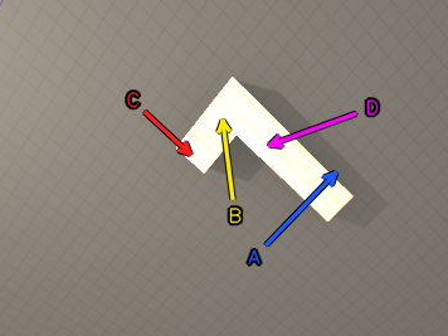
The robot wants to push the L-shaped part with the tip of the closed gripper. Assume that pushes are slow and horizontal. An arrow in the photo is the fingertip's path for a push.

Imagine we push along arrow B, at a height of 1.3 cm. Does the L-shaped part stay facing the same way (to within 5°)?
No.
